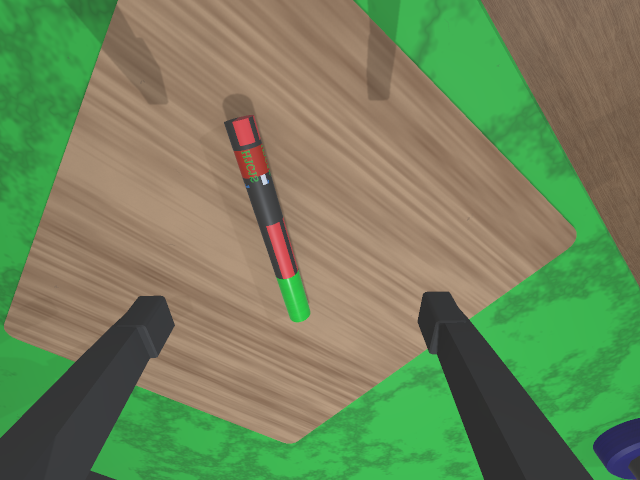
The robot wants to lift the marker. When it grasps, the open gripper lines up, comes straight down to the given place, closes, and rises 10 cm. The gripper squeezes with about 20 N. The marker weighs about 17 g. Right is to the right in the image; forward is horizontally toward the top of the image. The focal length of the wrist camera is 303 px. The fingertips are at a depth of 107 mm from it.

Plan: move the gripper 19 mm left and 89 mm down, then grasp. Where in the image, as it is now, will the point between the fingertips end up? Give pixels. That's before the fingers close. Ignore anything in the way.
(273, 206)

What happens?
It's held firmly, and lifts cleanly.

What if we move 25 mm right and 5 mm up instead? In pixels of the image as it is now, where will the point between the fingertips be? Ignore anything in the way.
(368, 319)

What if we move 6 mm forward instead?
(295, 297)

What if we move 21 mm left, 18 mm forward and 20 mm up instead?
(209, 312)

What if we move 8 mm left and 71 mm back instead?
(283, 421)
